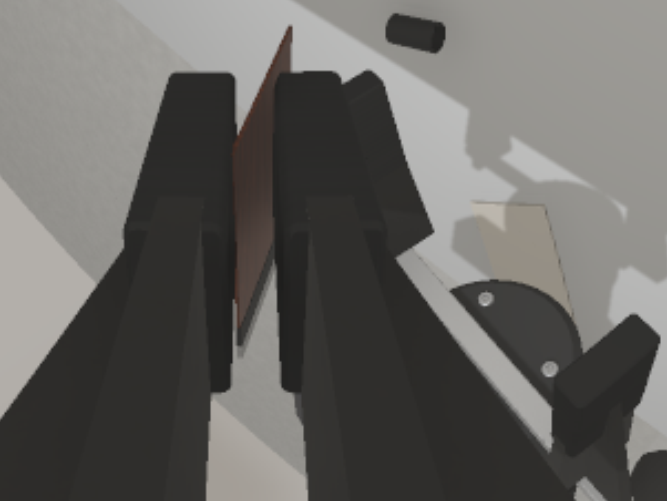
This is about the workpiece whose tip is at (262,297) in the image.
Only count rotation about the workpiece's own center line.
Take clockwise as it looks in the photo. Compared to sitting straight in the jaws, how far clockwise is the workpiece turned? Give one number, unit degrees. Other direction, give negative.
17

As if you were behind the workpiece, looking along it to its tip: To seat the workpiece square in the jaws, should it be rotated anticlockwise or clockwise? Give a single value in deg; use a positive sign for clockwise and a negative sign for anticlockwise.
-17

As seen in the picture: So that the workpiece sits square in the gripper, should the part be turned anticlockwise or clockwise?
Anticlockwise

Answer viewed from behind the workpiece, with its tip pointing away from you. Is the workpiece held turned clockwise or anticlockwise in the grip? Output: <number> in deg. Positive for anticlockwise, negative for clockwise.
-17
